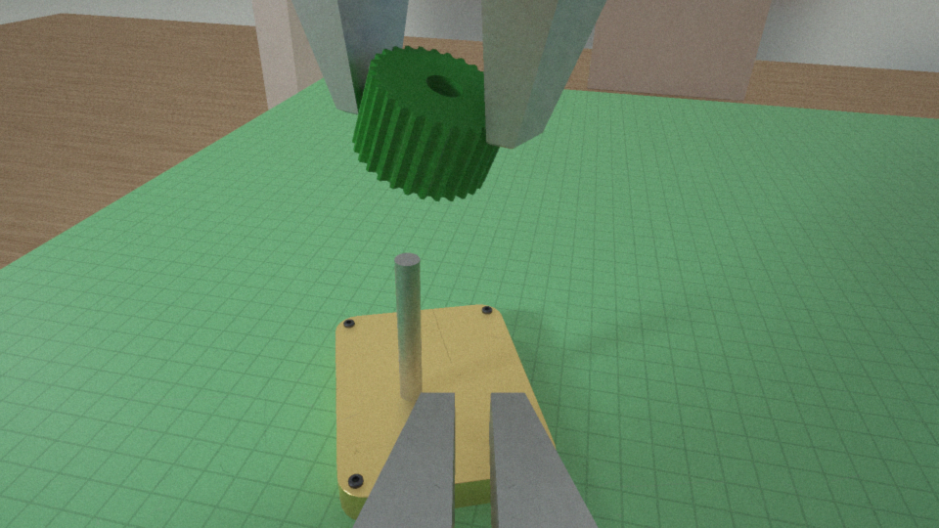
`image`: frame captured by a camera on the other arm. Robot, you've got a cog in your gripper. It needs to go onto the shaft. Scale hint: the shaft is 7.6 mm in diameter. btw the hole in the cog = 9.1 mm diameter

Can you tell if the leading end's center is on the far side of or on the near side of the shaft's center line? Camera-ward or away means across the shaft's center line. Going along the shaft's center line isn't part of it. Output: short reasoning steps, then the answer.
Leading end at (421, 155), shaft at (407, 259)
Gap along the axis ≈ 35.5 mm
Pushed straight on, it lands at (422, 270)
Its miss has a component of 12.0 px to the near side
Scale that way ≈ 1.8 px/mm
Offset = 12.0 / 1.8 = 6.7 mm
Answer: Near side

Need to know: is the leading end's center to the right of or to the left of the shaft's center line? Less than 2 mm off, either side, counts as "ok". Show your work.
Leading end at (421, 155), shaft at (407, 259)
Gap along the axis ≈ 35.5 mm
Pushed straight on, it lands at (422, 270)
Its miss has a component of 15.3 px right
Scale that way ≈ 3.41 px/mm
Offset = 15.3 / 3.41 = 4.5 mm
Answer: Right

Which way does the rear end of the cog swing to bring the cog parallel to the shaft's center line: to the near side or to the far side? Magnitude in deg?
15° to the far side

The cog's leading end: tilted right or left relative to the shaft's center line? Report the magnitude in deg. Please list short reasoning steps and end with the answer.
Leading end at (421, 155)
20 mm back along its center line: (444, 87)
If it were straight, that would be at (419, 76)
The difference has a component of 23.3 px right
At about 4.21 px/mm, that's 23.3 / 4.21 = 5.5 mm
Its rear end leans asin(5.5 / 20) = 16° that way, so its leading end points left
Answer: 16° left
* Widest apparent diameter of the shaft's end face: 26 px
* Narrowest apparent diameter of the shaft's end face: 13 px
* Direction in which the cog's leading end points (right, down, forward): [-0.32, 0.67, 0.66]
